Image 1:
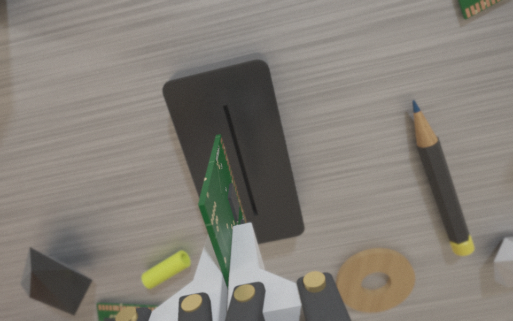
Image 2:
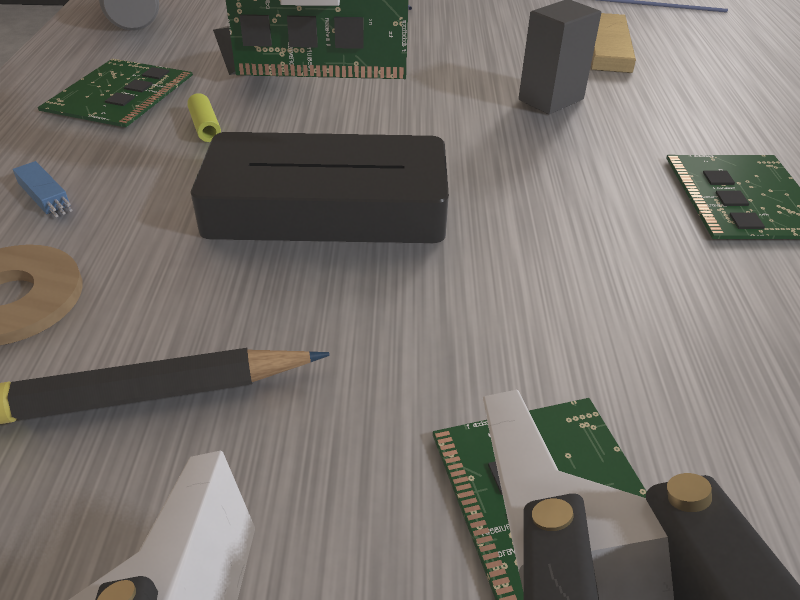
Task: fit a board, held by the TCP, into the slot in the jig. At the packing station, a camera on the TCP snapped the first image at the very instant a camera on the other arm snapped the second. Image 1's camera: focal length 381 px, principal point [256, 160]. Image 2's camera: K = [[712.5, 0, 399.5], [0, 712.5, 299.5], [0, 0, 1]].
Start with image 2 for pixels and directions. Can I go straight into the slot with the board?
Yes. It's lined up and straight, so push it straight in.
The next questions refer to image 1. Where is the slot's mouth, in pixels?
[241, 164]
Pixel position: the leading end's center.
[239, 203]
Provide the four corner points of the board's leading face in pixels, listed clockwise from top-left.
[216, 136], [221, 135], [258, 260], [254, 261]
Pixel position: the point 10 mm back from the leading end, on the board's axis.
[237, 219]
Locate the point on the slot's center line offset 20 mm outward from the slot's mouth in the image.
[240, 186]
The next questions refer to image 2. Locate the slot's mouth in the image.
[326, 165]
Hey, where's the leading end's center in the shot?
[321, 76]
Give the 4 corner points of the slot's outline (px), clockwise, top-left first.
[250, 162], [403, 165], [403, 168], [249, 165]
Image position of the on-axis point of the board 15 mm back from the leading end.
[318, 29]
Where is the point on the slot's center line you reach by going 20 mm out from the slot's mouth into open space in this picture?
[323, 112]
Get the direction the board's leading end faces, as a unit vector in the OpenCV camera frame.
[-0.02, 0.75, 0.67]
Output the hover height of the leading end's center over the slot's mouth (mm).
32 mm
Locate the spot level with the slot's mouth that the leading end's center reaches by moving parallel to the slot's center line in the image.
[326, 165]
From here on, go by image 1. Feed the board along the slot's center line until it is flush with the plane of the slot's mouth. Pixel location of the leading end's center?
[241, 164]
